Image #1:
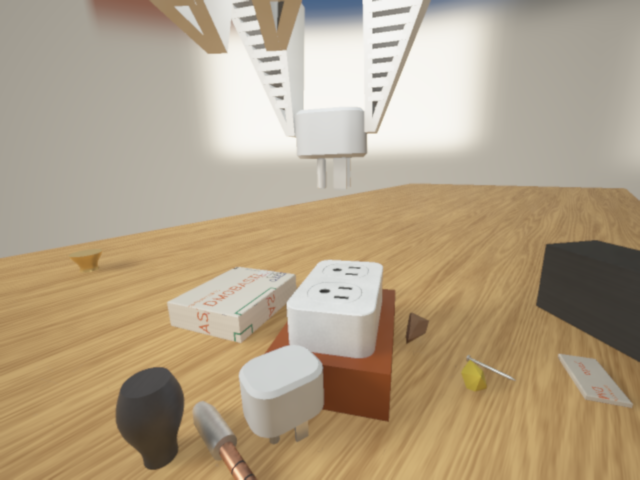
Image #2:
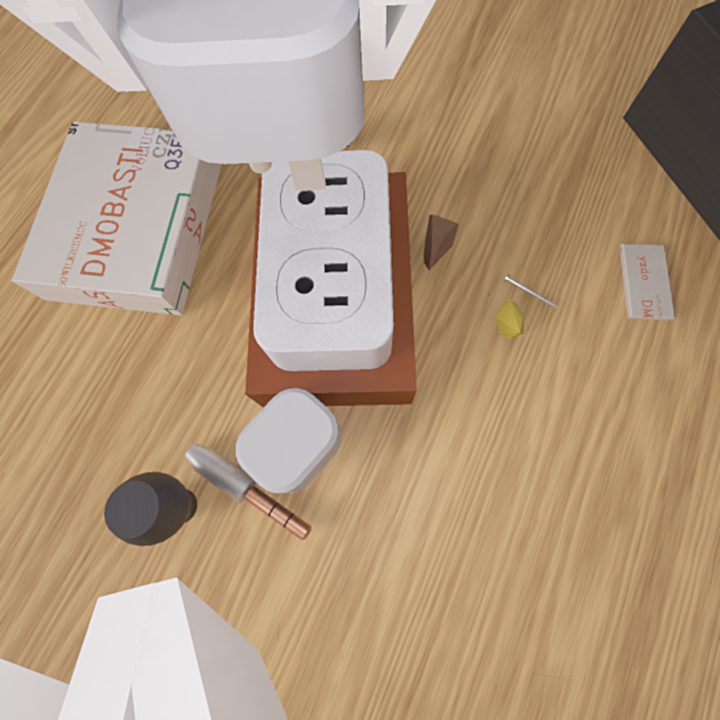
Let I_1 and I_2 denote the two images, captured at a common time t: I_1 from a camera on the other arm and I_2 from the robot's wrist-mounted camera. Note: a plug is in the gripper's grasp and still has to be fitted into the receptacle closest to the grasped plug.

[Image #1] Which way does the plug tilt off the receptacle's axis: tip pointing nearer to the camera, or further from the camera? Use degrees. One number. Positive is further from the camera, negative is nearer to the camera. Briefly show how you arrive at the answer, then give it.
If it were straight, the plug would be seen about 85° from end-on
It's seen about 85° from end-on
Its tail end leans 85 - 85 = 0°
Answer: 0
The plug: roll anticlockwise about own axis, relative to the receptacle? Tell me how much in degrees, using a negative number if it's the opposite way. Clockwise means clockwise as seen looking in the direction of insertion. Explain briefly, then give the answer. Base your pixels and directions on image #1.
Across its tip, its midline runs from [318, 188] to [348, 188]
Matched to the receptacle, that would run from [318, 188] to [348, 188]
So it's rolled about 0°
Answer: 0
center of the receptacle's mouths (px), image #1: [334, 291]
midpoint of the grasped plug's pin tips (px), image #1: [333, 188]
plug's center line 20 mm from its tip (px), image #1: [332, 148]
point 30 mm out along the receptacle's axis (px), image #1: [333, 241]
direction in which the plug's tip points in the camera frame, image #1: [0.03, 0.97, 0.25]
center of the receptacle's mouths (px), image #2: [321, 284]
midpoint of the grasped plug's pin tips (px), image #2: [288, 164]
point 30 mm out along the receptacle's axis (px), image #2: [307, 237]
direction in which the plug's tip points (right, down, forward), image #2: [0.04, 0.28, 0.96]
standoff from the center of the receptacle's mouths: 59.1 mm
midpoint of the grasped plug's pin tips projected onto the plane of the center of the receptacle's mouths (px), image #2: [322, 284]
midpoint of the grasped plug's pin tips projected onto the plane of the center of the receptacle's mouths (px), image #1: [335, 291]
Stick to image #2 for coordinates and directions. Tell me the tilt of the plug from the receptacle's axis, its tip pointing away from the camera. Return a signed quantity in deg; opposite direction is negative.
0
